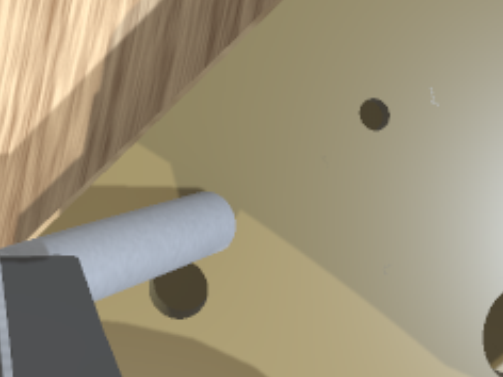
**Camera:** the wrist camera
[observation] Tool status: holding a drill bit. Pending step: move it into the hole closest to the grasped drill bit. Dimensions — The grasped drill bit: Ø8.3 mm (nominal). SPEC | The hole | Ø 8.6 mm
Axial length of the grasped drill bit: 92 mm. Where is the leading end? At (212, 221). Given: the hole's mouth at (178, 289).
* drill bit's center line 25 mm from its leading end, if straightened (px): (200, 245)
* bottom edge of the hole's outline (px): (175, 318)
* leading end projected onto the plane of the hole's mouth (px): (212, 219)
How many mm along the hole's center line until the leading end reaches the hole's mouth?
Can't tell exactly when looking along the axis: roughly 0 to 7 mm. A look from the side would settle it.
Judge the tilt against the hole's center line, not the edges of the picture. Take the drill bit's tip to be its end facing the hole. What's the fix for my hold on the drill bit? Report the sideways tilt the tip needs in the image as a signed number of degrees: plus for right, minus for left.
-26°
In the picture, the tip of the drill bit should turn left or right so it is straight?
left
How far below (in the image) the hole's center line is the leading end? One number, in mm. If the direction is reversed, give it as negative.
-10
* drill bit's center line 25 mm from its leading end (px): (101, 258)
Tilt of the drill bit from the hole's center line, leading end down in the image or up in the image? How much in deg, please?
up, 7°
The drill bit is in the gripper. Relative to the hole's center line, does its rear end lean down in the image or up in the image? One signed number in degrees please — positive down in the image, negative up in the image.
7
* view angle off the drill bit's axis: 32°
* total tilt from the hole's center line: 27°
